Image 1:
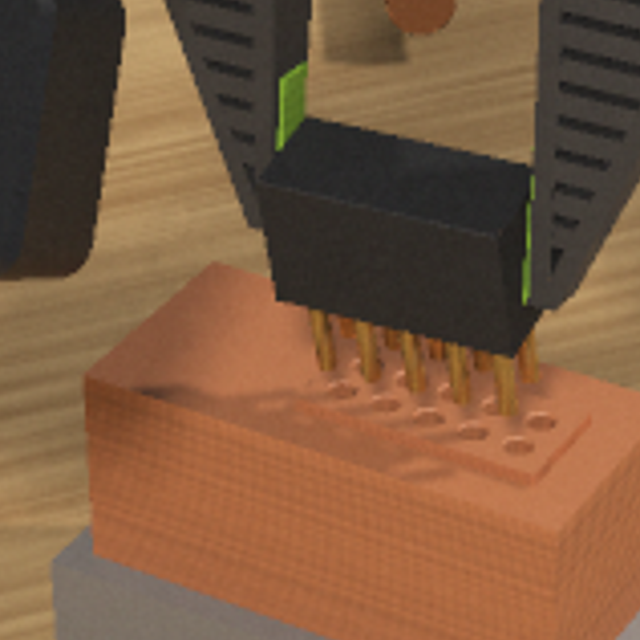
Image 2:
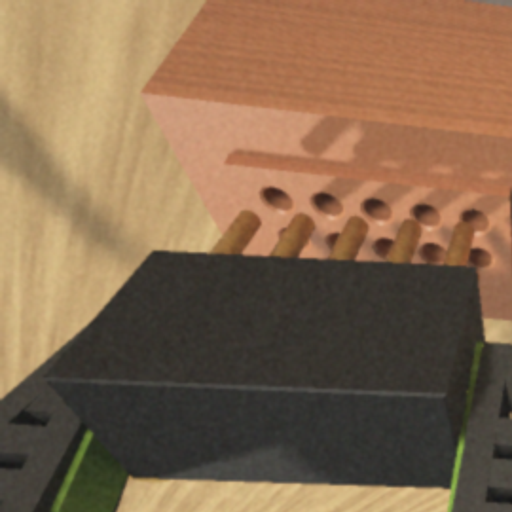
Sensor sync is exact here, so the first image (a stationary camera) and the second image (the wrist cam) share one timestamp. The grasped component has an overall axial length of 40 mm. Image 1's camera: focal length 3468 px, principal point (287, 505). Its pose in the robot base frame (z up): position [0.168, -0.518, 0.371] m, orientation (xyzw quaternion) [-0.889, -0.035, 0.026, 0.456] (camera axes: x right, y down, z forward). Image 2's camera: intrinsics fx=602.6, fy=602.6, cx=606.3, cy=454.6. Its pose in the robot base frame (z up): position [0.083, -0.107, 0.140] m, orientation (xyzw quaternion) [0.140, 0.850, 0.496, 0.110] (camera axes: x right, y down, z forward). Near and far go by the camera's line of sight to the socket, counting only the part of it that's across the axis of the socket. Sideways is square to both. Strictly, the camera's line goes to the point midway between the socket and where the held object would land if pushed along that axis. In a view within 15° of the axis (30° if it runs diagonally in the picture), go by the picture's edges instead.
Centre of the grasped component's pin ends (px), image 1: (428, 371)
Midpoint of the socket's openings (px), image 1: (441, 404)
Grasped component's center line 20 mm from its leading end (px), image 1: (413, 275)
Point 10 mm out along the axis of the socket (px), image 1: (441, 352)
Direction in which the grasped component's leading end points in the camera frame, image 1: [0.14, 0.71, 0.69]
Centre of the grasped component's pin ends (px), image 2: (364, 249)
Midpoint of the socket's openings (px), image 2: (382, 231)
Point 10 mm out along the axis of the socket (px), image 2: (368, 274)
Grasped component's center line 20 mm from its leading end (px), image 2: (327, 330)
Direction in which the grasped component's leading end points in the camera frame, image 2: [0.00, -0.77, 0.64]
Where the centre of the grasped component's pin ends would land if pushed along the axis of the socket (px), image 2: (377, 210)
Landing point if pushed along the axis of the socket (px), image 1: (427, 417)
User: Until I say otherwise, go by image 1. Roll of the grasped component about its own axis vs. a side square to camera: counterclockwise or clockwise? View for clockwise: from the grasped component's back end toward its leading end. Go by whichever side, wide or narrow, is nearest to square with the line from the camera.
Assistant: Clockwise
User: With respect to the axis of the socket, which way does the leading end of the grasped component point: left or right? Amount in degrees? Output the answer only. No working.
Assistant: 7 degrees right
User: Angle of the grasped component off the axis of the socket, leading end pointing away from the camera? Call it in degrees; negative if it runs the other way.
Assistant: 9
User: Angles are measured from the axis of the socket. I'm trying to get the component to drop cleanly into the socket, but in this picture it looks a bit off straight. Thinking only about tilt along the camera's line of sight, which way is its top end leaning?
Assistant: Toward the camera
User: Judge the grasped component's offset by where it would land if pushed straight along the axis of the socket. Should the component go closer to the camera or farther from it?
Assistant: Farther
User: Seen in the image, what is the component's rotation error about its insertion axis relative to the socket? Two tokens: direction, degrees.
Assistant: anticlockwise 2
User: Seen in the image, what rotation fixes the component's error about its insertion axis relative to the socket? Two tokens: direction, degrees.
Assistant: clockwise 2
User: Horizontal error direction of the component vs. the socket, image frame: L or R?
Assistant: L
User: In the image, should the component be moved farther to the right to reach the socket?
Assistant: Yes
